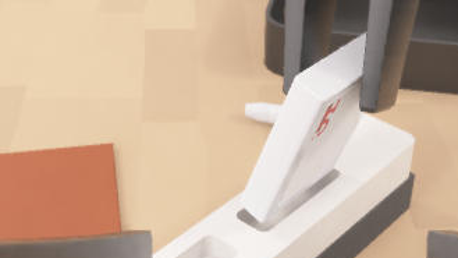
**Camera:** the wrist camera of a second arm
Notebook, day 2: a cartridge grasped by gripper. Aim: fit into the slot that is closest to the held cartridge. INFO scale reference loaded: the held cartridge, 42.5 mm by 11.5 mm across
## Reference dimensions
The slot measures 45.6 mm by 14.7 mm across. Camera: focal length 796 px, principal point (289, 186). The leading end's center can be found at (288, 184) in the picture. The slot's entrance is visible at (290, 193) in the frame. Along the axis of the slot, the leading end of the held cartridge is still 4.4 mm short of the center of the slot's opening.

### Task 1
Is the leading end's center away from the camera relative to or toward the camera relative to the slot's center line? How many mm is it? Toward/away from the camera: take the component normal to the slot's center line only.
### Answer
0 mm
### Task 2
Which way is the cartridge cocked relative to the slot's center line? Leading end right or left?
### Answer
left
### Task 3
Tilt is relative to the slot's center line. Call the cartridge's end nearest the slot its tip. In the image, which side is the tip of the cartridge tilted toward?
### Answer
Left
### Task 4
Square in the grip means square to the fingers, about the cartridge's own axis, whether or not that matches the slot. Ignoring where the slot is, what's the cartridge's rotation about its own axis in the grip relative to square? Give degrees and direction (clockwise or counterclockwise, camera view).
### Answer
12° clockwise
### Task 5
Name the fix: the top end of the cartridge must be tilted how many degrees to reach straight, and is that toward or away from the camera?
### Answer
12 degrees away from the camera
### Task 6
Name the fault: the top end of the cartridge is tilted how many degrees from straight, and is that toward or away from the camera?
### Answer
12 degrees toward the camera
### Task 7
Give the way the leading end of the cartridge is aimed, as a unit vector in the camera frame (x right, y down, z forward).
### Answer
[-0.31, 0.60, 0.73]
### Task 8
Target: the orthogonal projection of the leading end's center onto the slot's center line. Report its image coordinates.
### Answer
(290, 184)
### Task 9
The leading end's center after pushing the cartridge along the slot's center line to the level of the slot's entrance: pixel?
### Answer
(287, 194)
